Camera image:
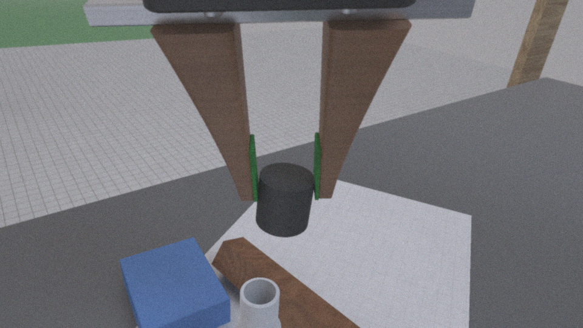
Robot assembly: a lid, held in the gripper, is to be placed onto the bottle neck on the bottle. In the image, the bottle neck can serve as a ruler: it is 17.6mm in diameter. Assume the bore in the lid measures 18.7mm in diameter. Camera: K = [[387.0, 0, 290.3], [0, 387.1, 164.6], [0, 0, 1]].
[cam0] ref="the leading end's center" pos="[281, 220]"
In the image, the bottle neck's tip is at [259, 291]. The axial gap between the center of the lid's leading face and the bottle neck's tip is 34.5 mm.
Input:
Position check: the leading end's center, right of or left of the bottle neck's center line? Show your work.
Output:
Leading end at [281, 220], bottle neck at [259, 291]
Gap along the axis ≈ 34.5 mm
Pushed straight on, it lands at [277, 281]
Its miss has a component of 17.3 px right
Scale that way ≈ 2.23 px/mm
Offset = 17.3 / 2.23 = 7.8 mm
So: right

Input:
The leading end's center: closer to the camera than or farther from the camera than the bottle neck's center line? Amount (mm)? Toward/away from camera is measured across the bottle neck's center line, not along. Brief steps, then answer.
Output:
Leading end at [281, 220], bottle neck at [259, 291]
Gap along the axis ≈ 34.5 mm
Pushed straight on, it lands at [277, 281]
Its miss has a component of 10.5 px farther from the camera
Scale that way ≈ 1.69 px/mm
Offset = 10.5 / 1.69 = 6.2 mm
So: 6.2 mm farther

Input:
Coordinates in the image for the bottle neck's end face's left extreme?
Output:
[240, 290]

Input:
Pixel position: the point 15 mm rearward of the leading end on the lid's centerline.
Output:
[285, 190]

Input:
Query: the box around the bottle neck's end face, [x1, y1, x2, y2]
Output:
[239, 276, 279, 307]

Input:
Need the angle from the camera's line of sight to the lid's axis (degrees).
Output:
53

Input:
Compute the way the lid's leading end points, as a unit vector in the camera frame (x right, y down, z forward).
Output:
[-0.12, 0.87, 0.48]

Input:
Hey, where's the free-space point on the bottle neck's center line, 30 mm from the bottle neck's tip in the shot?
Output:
[261, 238]

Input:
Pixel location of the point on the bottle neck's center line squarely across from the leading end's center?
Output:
[262, 229]
